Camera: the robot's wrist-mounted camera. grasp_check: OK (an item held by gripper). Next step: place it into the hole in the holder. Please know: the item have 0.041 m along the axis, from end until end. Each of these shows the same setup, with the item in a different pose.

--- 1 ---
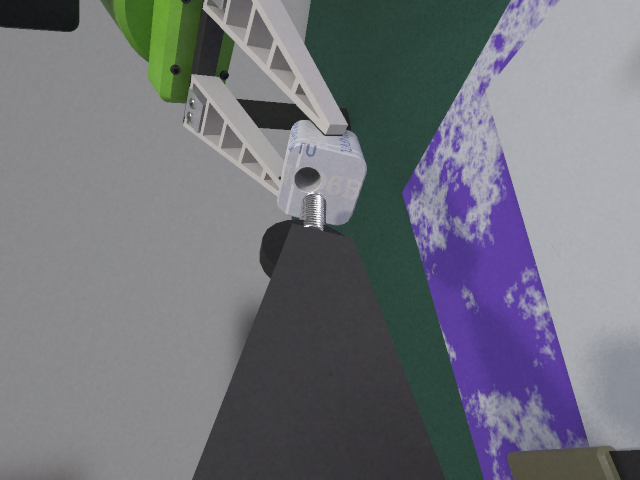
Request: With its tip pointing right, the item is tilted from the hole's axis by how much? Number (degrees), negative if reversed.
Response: 3
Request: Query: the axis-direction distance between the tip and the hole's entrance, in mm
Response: 11.1 mm

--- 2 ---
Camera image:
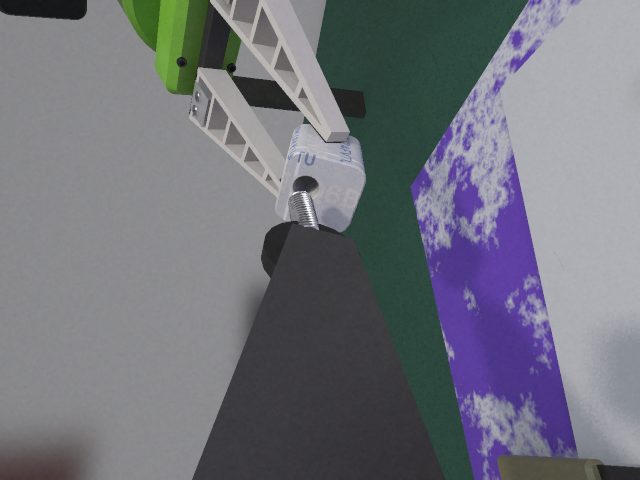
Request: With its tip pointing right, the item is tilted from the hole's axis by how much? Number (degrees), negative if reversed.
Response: -10
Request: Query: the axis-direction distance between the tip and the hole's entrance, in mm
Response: 9.5 mm

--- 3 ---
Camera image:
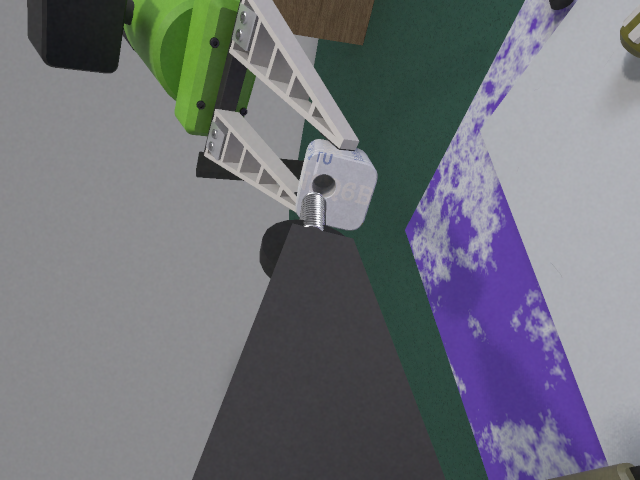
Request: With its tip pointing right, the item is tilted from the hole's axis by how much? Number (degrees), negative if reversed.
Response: 3
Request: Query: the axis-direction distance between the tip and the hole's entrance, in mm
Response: 22.0 mm

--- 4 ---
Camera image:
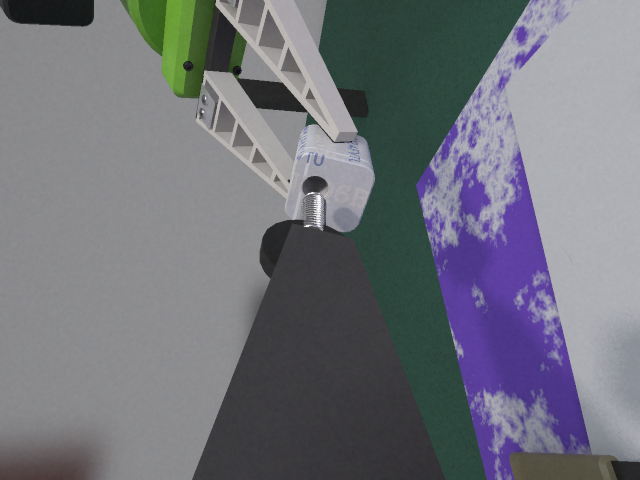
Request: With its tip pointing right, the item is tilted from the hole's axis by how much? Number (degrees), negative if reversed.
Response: 0
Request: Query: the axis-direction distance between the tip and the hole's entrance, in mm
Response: 9.6 mm

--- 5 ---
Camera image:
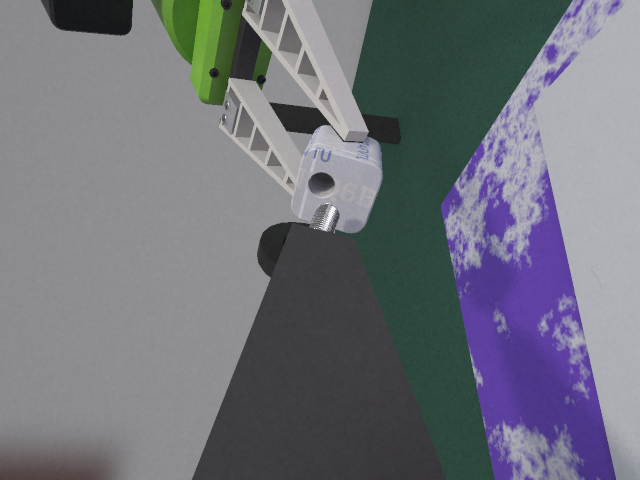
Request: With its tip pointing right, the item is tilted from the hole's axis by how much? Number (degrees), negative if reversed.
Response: 6
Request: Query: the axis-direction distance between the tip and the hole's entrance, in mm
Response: 8.6 mm

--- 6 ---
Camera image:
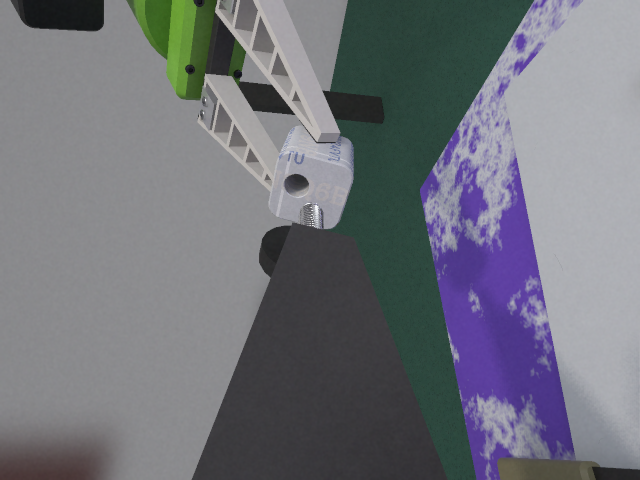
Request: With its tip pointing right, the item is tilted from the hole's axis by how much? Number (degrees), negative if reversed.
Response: -3
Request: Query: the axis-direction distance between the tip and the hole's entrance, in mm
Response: 15.1 mm

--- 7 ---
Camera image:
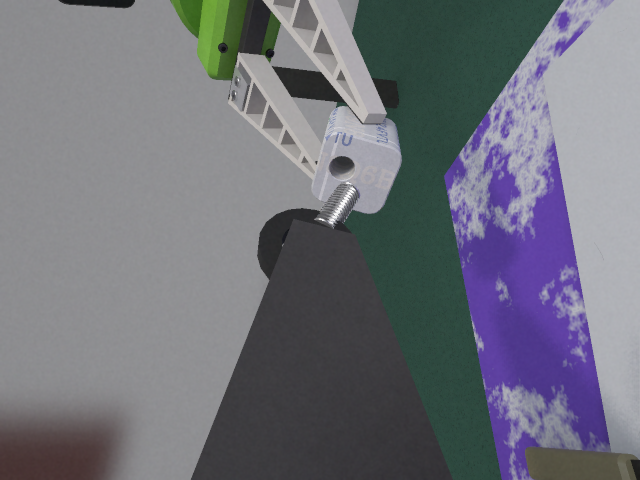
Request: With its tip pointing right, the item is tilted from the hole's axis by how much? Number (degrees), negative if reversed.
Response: 19
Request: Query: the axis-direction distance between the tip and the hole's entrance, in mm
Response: 17.5 mm

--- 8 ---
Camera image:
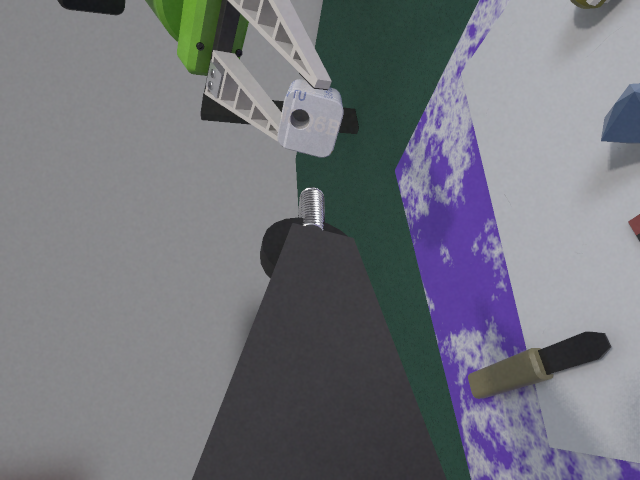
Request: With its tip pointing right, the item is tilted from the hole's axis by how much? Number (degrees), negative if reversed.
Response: -2
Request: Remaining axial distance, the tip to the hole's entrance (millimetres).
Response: Unclear when looking along the axis: probably 65 to 84 mm. A side view would settle it.
